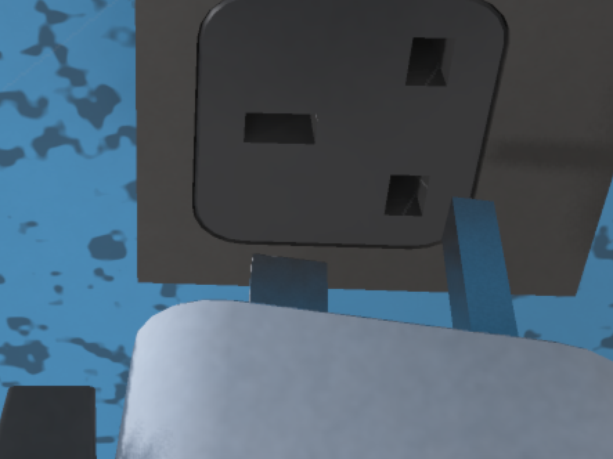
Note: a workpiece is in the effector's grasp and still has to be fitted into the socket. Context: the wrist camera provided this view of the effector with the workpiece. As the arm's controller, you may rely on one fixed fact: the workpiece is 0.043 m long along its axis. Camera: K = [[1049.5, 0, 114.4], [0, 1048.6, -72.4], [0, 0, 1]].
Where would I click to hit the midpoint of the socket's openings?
[340, 130]
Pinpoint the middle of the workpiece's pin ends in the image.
[358, 275]
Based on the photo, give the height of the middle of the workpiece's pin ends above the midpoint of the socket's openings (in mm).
21.3 mm
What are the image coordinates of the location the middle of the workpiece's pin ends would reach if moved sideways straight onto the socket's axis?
[366, 265]
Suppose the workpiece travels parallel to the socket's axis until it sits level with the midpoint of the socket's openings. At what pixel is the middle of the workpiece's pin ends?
[333, 139]
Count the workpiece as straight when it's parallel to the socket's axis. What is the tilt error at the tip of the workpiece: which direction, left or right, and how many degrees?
Right, 6°
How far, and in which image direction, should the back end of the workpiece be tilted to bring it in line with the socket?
6° to the right
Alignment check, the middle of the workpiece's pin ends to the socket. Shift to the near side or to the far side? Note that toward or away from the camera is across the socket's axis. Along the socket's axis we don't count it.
Near side
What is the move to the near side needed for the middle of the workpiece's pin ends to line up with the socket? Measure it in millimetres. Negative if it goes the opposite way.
1.4
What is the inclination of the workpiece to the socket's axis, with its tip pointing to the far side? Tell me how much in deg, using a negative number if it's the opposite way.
-1
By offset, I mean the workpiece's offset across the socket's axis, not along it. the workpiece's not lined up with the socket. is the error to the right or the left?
to the left
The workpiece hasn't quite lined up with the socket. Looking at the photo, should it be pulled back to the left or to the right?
It should be pulled back to the right.
